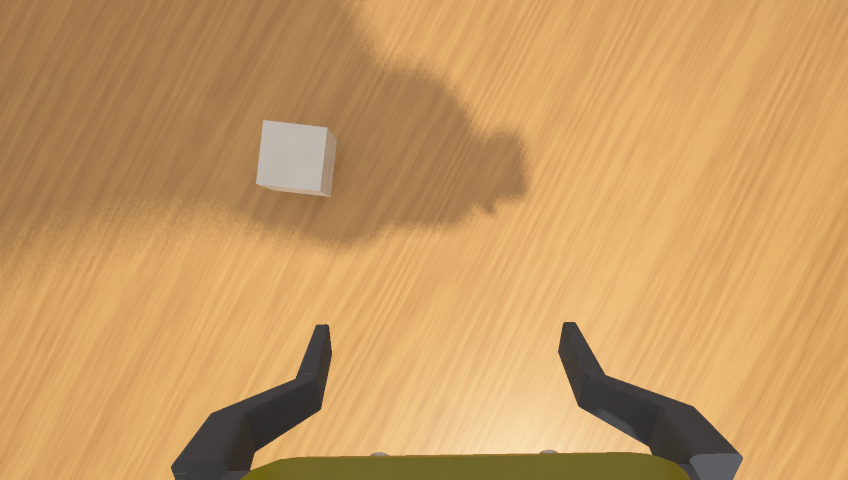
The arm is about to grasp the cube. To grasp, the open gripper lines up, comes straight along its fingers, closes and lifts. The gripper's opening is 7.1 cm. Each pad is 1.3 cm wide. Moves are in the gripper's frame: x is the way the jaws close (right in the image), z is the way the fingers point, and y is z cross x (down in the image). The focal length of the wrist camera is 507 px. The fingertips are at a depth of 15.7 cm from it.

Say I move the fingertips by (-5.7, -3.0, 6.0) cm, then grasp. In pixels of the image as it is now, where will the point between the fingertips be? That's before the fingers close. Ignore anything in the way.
(288, 175)

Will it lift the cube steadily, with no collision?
Yes.

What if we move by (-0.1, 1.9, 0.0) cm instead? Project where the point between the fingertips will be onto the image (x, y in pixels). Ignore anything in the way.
(440, 383)

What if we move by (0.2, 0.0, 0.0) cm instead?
(451, 339)

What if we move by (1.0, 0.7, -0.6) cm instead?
(479, 369)

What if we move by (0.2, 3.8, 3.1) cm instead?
(442, 360)

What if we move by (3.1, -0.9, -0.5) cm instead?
(553, 326)

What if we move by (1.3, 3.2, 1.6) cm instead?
(477, 377)

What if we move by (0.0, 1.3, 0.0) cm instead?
(445, 369)

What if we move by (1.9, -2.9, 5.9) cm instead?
(489, 177)
